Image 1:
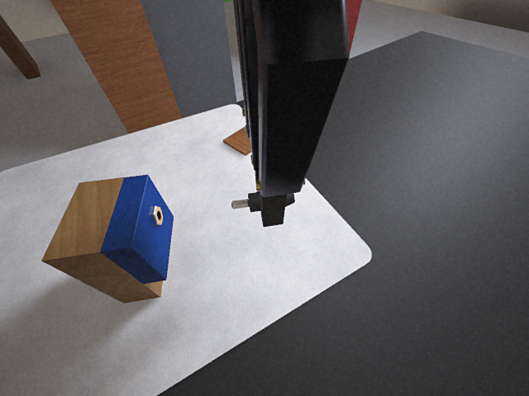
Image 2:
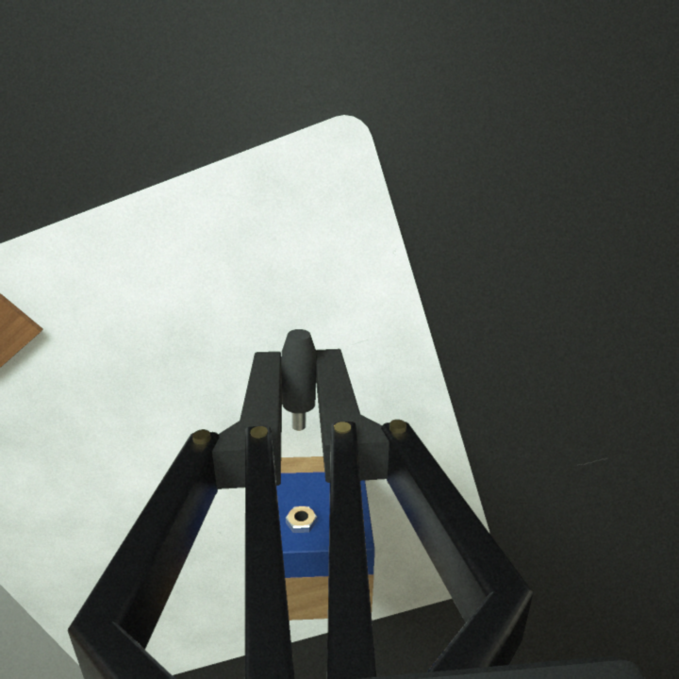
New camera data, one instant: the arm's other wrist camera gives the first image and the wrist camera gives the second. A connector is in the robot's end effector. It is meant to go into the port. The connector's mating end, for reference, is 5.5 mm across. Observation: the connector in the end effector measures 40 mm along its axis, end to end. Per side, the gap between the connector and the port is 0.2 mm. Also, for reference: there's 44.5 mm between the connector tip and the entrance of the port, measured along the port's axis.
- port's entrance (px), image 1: (159, 215)
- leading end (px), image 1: (231, 205)
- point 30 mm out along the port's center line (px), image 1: (208, 208)
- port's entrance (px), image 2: (301, 516)
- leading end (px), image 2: (298, 427)
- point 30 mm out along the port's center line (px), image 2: (299, 458)
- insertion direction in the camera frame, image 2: [-0.01, 0.89, 0.45]
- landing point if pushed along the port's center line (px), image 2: (301, 516)
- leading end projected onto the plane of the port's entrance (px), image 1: (159, 215)
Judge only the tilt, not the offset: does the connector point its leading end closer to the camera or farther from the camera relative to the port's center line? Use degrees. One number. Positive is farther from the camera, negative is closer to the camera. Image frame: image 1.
2.2
